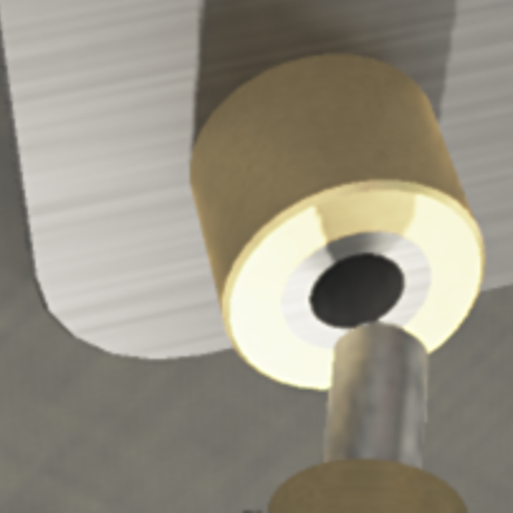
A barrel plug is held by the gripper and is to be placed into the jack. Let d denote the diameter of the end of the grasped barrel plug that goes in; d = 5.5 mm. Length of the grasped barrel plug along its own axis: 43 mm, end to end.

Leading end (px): (381, 342)
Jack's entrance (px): (357, 290)
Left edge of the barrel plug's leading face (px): (348, 344)
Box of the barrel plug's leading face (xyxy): [348, 321, 414, 362]
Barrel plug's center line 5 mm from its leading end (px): (375, 418)
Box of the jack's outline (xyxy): [308, 252, 405, 328]
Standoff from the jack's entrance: 4 mm
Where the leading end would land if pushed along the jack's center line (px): (365, 291)
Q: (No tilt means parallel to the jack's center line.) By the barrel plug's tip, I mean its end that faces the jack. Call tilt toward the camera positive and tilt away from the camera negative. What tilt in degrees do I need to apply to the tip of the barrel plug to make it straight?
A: -5°
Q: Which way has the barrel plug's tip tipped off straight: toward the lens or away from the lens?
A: Toward the lens, by 5°.
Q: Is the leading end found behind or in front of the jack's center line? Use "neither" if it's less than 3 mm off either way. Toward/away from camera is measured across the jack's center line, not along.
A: neither
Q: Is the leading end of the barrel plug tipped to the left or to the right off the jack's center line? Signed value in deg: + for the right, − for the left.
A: 18
